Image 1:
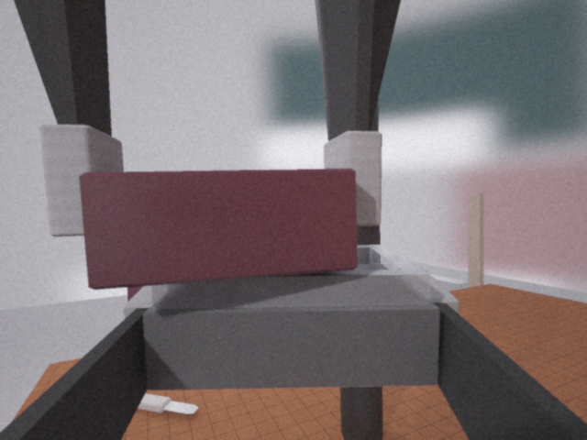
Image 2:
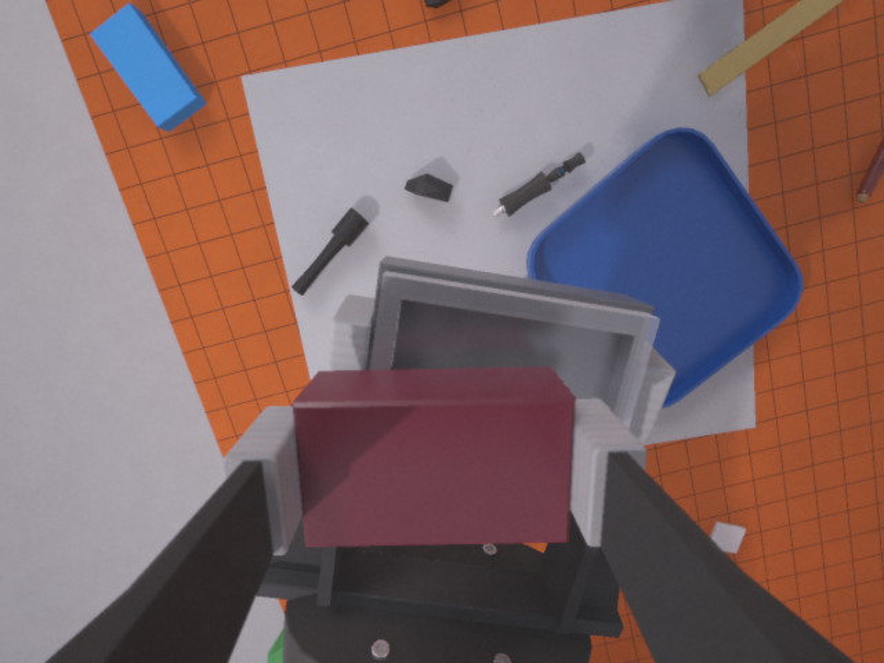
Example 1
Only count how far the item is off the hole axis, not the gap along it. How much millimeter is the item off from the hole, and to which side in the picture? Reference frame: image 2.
16.8 mm to the left
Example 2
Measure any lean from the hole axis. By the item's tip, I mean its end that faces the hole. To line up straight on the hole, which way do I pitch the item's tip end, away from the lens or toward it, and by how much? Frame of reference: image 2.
Toward the lens, 2°
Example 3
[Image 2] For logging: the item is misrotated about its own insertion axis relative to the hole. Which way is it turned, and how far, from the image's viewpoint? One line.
counterclockwise 10 degrees
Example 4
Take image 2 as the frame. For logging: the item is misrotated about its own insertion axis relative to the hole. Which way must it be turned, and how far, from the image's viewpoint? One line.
clockwise 10 degrees
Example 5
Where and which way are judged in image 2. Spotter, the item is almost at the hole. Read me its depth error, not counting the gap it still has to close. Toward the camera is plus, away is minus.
-7.0 mm
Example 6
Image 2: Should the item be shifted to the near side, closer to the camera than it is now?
Yes
